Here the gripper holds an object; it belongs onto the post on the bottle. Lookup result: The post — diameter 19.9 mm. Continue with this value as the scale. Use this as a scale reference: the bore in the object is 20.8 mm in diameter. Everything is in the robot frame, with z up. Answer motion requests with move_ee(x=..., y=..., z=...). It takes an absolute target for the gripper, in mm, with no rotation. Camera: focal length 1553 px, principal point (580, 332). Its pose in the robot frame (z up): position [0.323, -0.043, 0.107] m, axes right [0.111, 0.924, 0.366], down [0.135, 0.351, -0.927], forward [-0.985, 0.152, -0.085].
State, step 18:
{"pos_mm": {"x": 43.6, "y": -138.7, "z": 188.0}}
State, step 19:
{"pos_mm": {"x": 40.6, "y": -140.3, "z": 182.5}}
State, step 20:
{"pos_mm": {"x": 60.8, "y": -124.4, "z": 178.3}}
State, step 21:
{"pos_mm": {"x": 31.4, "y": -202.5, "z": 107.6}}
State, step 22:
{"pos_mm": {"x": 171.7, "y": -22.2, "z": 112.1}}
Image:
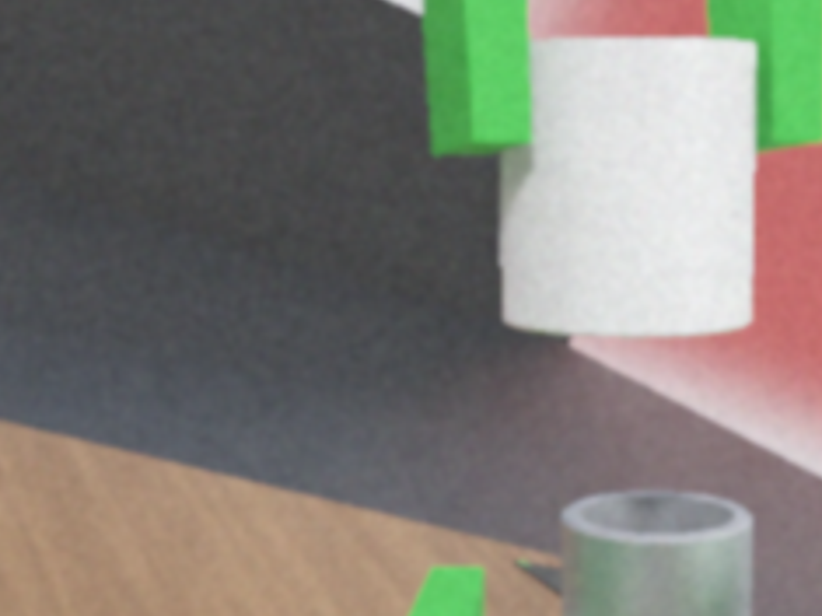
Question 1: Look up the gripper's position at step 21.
{"x": 31.4, "y": -202.5, "z": 107.6}
